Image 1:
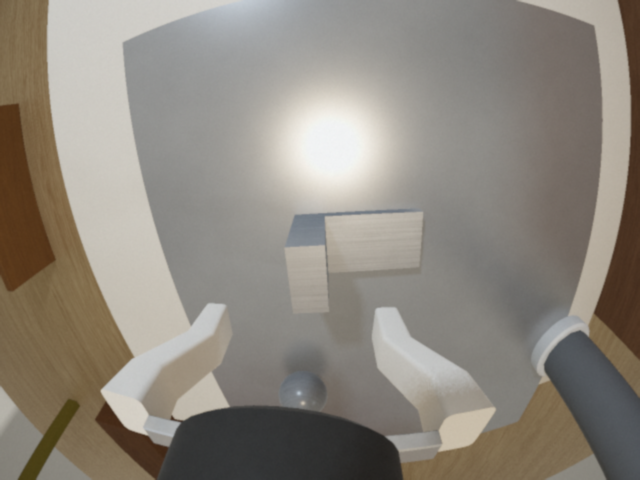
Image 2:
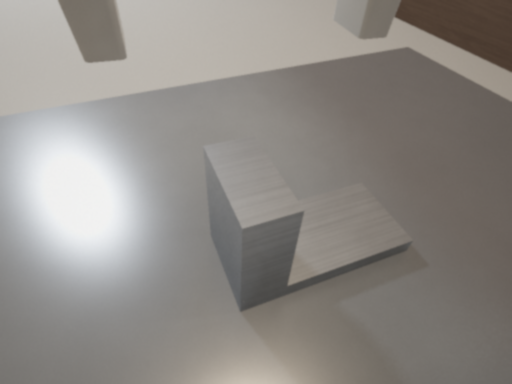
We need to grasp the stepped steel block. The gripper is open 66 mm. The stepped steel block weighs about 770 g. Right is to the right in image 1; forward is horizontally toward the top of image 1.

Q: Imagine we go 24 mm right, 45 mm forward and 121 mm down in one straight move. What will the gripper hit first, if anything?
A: The table
